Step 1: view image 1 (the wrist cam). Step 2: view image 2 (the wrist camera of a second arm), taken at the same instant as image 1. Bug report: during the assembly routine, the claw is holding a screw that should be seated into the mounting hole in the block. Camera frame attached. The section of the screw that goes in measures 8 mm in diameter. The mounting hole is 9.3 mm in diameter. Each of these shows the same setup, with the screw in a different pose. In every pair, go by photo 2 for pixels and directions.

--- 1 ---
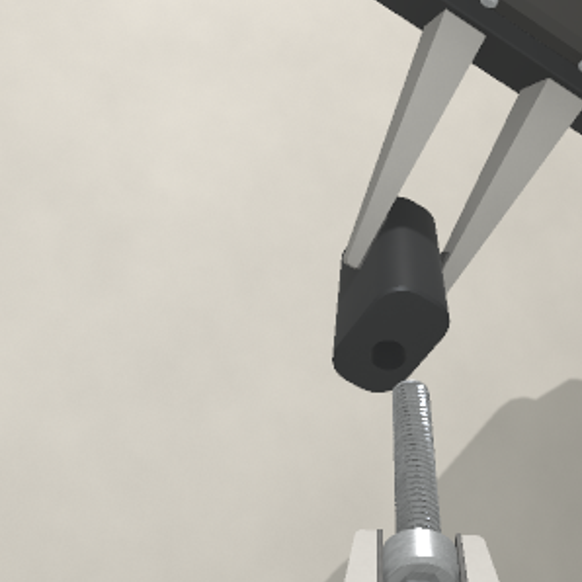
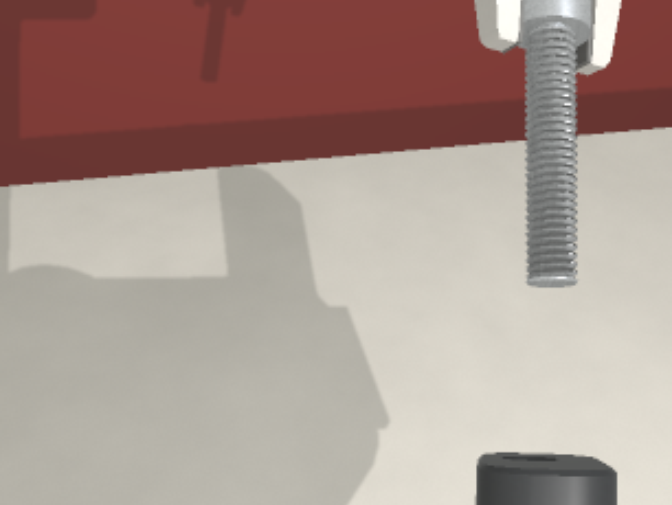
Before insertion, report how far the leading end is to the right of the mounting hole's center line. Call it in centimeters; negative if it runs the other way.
0.29

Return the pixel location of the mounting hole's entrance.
(530, 458)

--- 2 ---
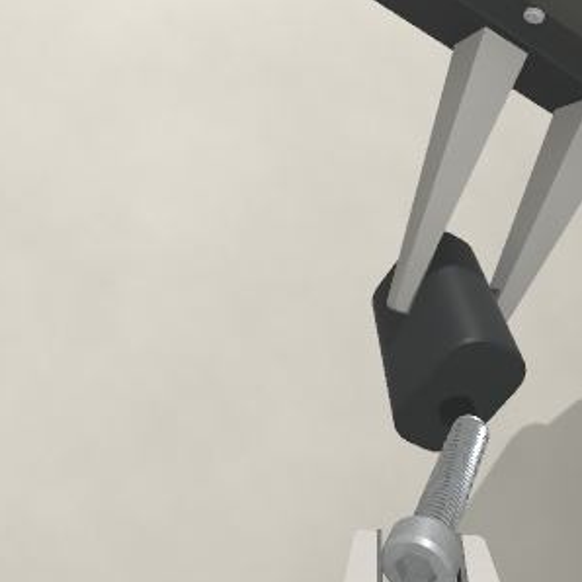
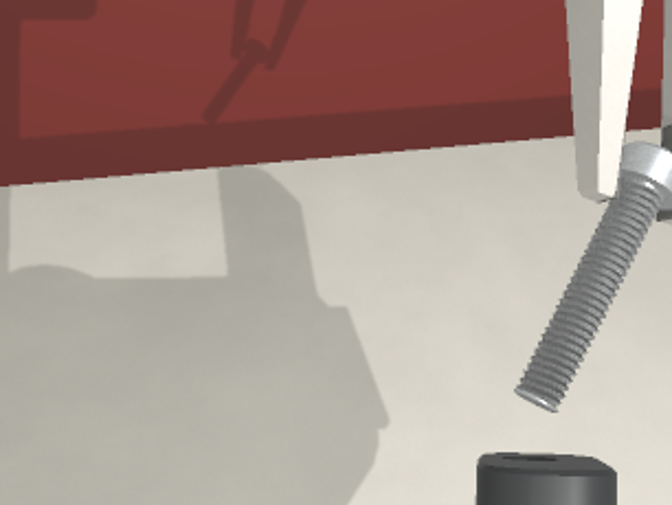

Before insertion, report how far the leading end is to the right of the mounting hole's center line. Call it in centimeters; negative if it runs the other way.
0.06

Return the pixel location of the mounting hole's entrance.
(530, 458)

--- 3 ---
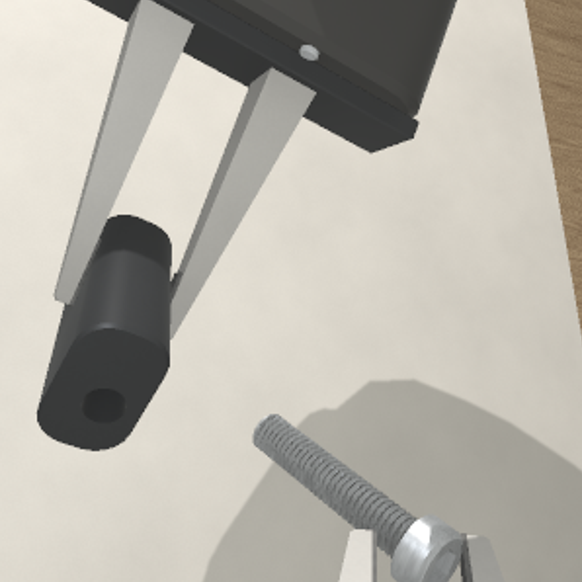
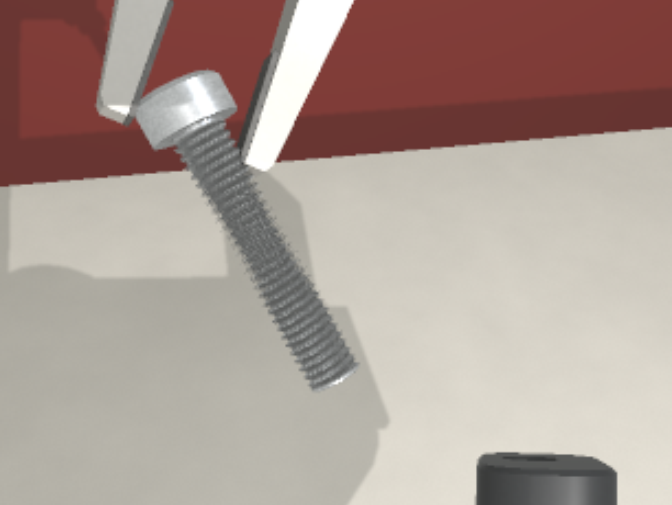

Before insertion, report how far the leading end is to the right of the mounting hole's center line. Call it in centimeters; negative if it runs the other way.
-2.97

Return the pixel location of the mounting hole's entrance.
(530, 458)

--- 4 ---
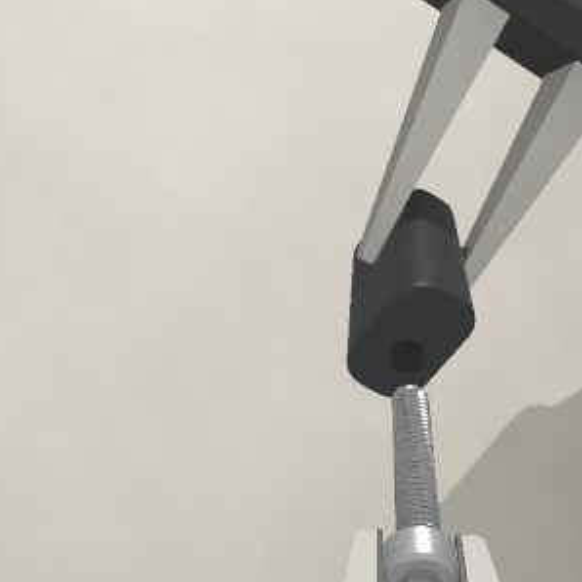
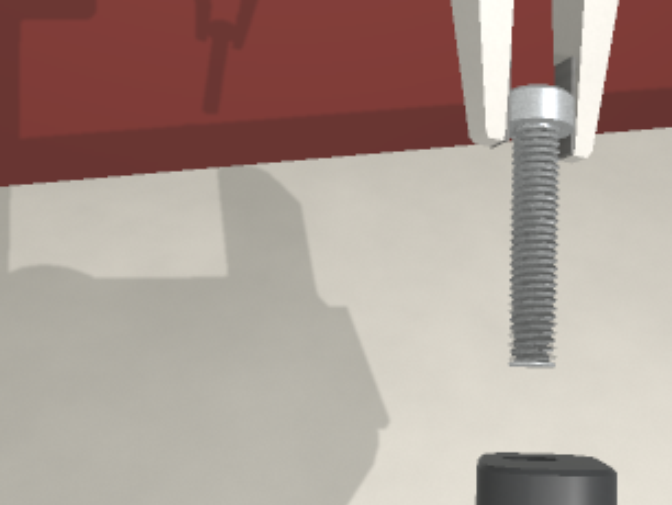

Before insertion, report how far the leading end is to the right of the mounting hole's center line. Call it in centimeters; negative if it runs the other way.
0.00

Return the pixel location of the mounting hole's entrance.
(530, 458)

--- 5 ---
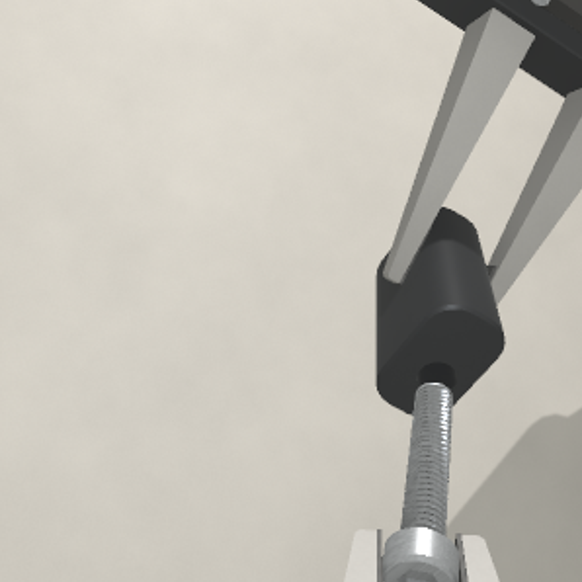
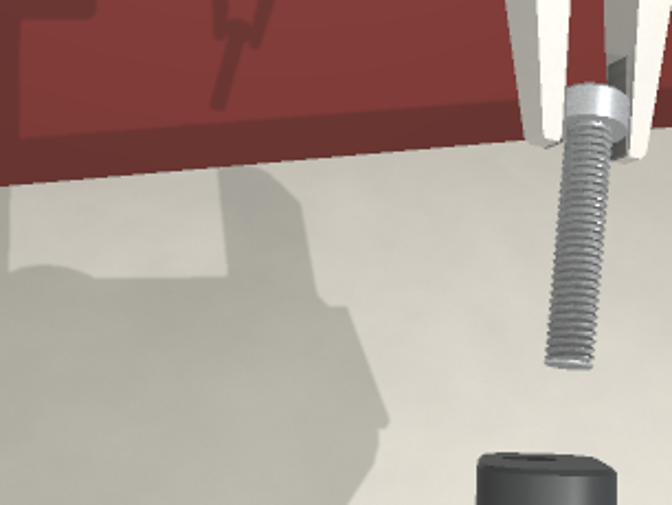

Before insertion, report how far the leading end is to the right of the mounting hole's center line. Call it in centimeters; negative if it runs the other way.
0.58

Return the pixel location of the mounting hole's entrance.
(530, 458)
